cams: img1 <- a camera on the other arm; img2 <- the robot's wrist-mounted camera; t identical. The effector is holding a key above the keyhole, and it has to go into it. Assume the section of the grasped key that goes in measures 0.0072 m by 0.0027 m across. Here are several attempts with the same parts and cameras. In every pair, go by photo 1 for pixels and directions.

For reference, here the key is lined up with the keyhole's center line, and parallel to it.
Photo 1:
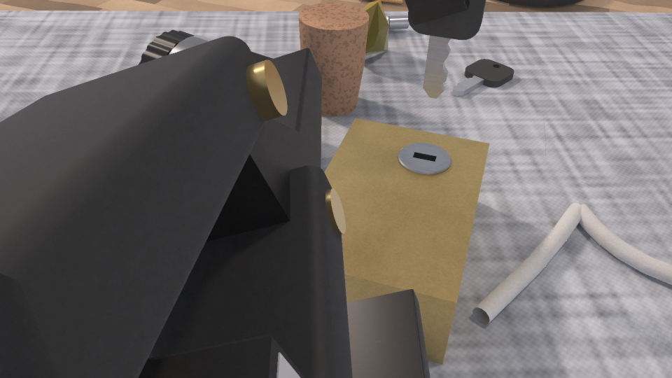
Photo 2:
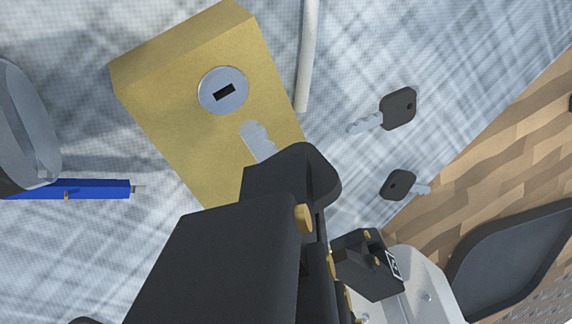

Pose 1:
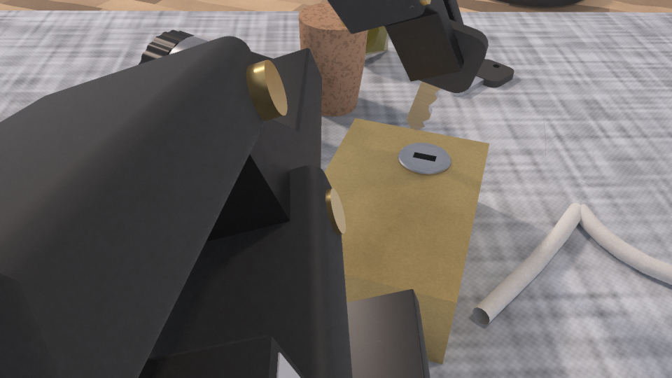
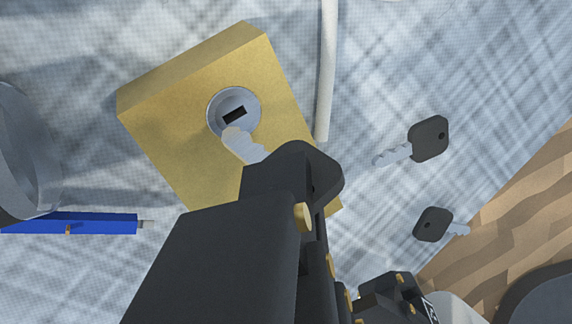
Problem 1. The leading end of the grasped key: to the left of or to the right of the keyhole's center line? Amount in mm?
5 mm left
